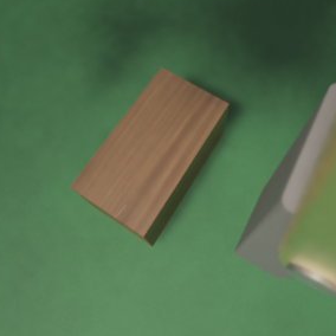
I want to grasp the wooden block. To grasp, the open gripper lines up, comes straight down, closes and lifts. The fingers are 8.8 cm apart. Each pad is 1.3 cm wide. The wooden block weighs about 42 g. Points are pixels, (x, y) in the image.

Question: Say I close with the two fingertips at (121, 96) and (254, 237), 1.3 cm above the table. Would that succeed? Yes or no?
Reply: Yes
